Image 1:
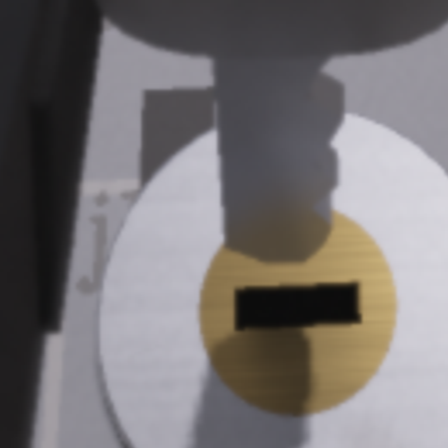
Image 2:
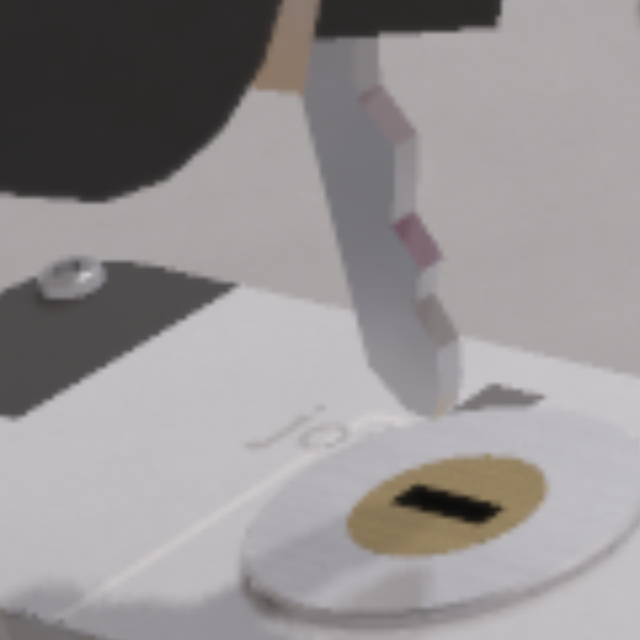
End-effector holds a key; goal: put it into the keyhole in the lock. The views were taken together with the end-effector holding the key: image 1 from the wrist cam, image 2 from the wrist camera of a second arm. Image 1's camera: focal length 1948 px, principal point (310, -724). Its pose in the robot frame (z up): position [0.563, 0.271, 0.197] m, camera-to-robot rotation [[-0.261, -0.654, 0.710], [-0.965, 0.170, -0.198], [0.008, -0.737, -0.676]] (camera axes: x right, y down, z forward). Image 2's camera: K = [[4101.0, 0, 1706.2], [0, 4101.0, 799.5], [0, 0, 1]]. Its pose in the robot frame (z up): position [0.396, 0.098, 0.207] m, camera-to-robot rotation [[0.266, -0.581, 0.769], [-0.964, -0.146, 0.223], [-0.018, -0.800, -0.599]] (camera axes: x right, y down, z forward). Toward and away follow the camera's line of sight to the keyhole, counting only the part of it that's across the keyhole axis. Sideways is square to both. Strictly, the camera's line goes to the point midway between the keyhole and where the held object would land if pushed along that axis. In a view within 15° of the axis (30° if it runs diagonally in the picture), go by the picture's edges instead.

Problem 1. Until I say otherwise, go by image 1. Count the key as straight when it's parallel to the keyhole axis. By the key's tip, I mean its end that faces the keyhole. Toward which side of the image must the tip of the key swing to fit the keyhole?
Right
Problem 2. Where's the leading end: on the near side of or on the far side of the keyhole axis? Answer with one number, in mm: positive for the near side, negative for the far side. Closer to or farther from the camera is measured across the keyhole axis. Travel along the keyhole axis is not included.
-1.4
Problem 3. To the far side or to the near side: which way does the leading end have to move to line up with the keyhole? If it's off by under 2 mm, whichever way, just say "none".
none
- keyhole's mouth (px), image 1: (297, 305)
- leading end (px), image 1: (285, 246)
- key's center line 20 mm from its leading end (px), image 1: (284, 121)
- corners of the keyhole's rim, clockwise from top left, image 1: (235, 287), (359, 281), (361, 324), (234, 330)
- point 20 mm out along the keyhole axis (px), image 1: (276, 191)
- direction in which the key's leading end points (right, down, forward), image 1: [0.00, 0.74, 0.68]
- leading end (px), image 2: (432, 408)
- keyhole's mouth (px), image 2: (448, 505)
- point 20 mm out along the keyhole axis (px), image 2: (375, 261)
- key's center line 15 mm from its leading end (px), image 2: (388, 225)
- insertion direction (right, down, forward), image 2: [0.08, 0.82, 0.57]
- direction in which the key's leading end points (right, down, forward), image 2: [0.02, 0.80, 0.60]
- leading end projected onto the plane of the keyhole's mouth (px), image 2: (458, 495)
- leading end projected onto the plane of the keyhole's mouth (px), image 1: (293, 286)
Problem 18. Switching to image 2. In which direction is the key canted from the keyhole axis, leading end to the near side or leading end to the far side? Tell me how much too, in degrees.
3 degrees to the far side
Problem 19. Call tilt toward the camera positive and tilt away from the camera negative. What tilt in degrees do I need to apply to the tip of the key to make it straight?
+3°
